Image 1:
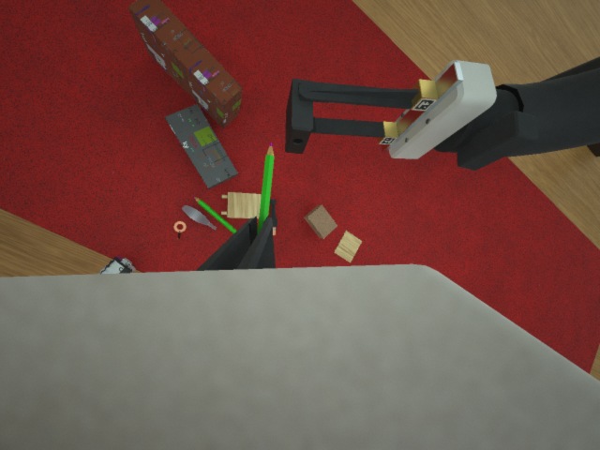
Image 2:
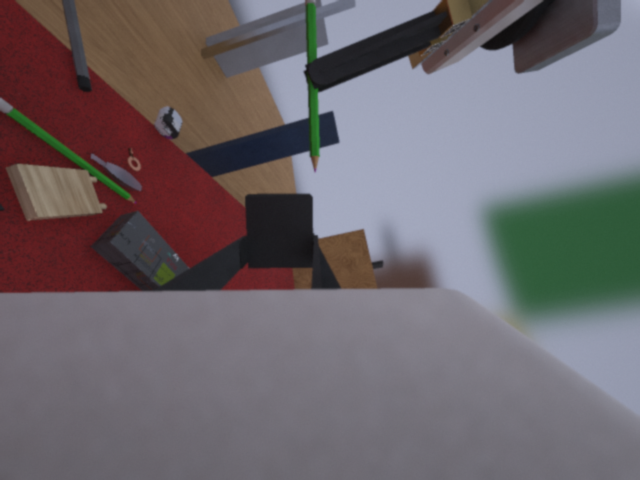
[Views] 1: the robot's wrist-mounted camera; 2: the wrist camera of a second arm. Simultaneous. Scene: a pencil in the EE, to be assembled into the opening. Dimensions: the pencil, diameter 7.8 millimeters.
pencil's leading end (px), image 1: (271, 143)
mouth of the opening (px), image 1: (297, 141)
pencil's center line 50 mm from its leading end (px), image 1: (265, 202)
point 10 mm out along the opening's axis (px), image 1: (297, 151)
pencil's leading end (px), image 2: (315, 172)
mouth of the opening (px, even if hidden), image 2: (283, 194)
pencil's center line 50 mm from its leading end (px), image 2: (313, 105)
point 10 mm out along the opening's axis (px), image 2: (283, 179)
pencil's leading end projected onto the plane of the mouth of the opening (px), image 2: (315, 195)
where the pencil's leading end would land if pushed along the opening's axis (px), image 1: (272, 124)

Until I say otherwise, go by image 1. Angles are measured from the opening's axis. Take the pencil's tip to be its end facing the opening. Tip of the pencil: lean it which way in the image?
Left

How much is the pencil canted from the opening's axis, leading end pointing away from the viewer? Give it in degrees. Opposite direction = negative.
-1

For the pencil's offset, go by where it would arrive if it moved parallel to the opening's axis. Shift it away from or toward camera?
Away

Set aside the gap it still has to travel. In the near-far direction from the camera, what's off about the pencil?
It's too near the camera.

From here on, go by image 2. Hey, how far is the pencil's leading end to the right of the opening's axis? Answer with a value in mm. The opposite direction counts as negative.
23.2

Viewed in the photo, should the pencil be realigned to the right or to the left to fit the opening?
Left
